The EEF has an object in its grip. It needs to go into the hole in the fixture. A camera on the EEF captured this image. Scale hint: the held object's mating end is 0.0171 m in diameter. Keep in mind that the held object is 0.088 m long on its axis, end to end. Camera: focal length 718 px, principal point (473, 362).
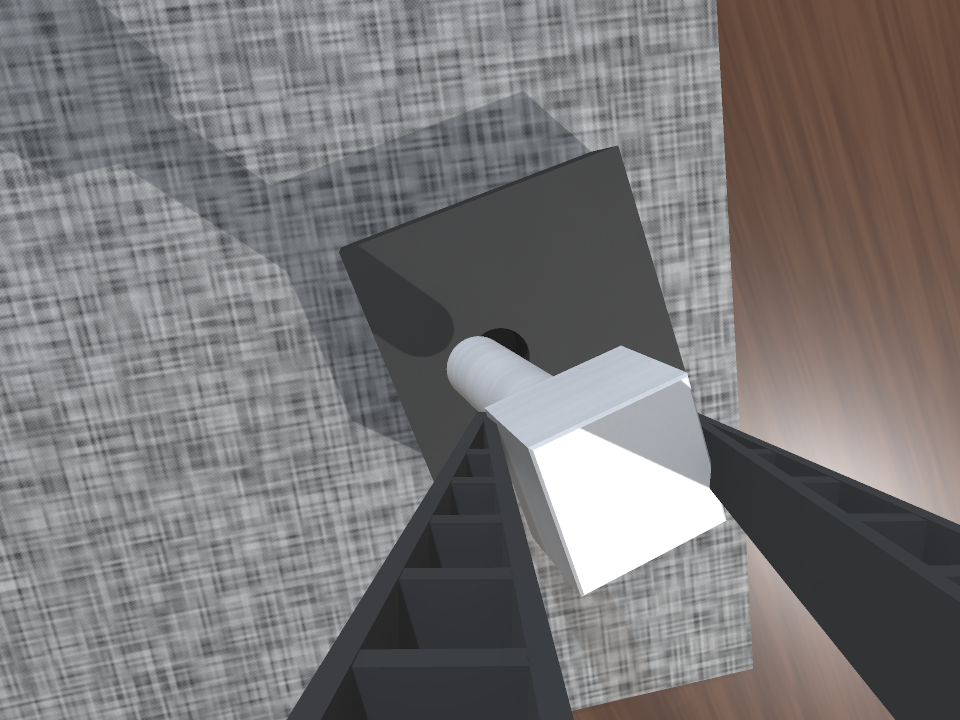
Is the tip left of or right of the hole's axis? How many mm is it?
9 mm left

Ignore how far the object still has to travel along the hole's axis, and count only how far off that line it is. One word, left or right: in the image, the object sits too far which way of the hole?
left

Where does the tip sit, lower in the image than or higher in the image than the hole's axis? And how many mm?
1 mm higher

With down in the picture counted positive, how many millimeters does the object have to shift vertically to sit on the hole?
1 mm

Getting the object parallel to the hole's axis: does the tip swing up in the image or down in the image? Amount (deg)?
1° down

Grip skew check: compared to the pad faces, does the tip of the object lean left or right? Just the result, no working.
Left

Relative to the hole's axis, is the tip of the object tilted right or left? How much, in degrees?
8° left

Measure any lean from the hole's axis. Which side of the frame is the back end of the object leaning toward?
Right

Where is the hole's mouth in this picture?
(500, 358)

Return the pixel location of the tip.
(475, 365)

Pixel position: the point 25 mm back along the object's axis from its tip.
(505, 388)

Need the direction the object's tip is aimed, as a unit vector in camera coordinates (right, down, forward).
[-0.29, -0.22, 0.93]

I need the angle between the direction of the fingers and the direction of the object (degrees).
15

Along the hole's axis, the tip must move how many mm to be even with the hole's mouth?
12 mm

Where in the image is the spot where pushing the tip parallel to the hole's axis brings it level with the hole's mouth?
(468, 356)
